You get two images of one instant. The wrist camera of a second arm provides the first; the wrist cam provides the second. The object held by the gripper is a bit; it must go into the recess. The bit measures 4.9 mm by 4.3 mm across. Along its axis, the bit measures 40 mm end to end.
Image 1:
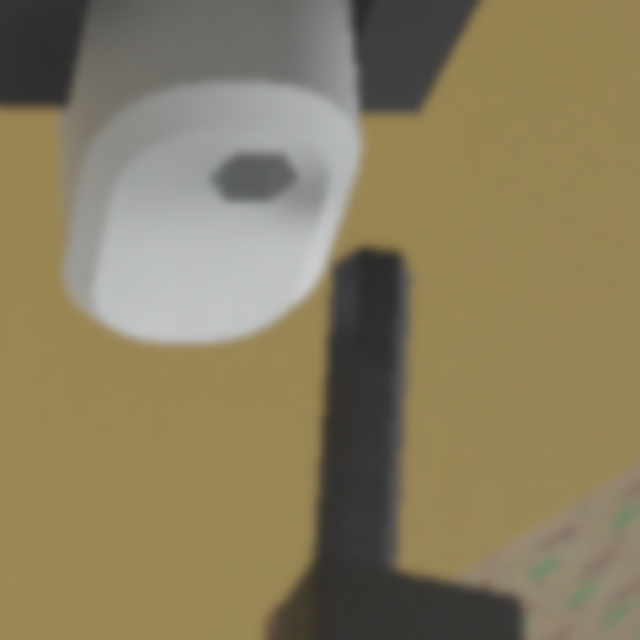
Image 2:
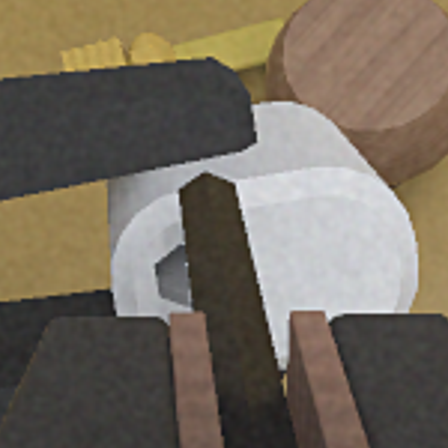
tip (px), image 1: [372, 266]
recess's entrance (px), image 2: [186, 276]
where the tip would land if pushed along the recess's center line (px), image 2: [202, 183]
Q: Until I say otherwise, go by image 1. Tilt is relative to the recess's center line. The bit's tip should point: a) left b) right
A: a
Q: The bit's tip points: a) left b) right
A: b
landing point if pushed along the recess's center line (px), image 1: [366, 205]
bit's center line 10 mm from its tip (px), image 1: [364, 404]
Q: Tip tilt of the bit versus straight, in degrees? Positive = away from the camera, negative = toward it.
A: +4°
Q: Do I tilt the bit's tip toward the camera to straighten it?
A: Yes.
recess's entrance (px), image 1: [253, 177]
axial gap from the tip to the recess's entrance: 4.4 mm
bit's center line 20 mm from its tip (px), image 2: [232, 334]
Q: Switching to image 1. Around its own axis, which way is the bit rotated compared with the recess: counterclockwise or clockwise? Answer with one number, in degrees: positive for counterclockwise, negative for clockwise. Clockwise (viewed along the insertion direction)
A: -2
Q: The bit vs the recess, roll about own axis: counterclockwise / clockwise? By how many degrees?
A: 2° clockwise
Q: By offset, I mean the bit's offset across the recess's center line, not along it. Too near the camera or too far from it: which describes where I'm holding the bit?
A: Too far from it.
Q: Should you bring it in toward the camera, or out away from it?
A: In toward the camera
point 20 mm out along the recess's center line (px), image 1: [272, 469]
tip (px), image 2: [207, 199]
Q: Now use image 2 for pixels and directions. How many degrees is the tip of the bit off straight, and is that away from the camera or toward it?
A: 7°, toward the camera
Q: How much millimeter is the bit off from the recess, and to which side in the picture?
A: 3.2 mm to the right
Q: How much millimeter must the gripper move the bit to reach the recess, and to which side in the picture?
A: 3.2 mm to the left
